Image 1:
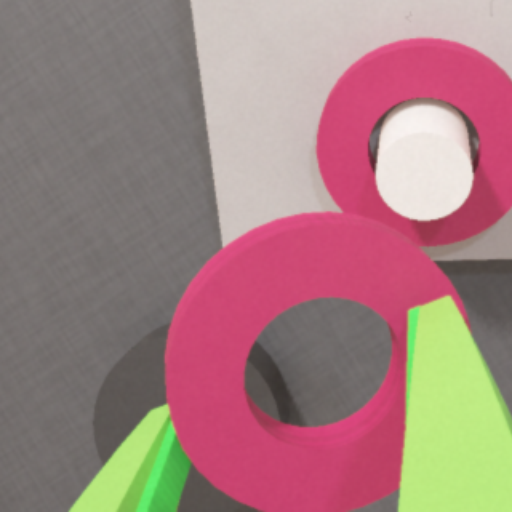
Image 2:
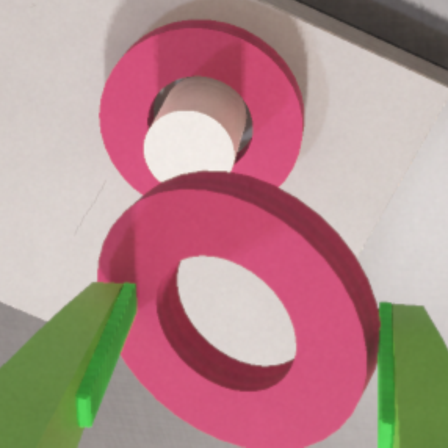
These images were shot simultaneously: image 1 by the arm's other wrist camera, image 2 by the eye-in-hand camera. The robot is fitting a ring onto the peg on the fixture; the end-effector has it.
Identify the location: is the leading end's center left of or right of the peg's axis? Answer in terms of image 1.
Left
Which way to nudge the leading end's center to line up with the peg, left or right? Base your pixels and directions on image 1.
Right
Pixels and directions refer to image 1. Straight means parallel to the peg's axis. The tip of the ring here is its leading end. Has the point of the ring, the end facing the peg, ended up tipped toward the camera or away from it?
Away from it
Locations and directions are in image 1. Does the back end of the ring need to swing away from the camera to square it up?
Yes
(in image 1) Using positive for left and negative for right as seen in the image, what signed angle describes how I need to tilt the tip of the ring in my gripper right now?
-15°
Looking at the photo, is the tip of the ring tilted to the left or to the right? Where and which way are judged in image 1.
To the left.
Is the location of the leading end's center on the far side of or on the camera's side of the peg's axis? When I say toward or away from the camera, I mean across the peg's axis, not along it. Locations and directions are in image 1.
Far side
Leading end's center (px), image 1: [316, 355]
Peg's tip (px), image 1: [424, 176]
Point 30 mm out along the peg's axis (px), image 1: [424, 240]
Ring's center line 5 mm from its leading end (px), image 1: [322, 367]
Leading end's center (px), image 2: [243, 301]
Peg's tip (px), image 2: [188, 152]
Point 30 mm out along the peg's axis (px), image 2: [161, 216]
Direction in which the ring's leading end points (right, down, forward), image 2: [0.41, -0.35, 0.84]
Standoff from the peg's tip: 57 mm
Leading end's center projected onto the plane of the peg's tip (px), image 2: [275, 159]
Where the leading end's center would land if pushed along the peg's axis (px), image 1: [342, 209]
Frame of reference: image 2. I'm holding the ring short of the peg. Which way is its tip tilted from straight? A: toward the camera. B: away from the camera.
A
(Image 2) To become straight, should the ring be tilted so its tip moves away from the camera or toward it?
It should be tilted so its tip moves away from the camera.
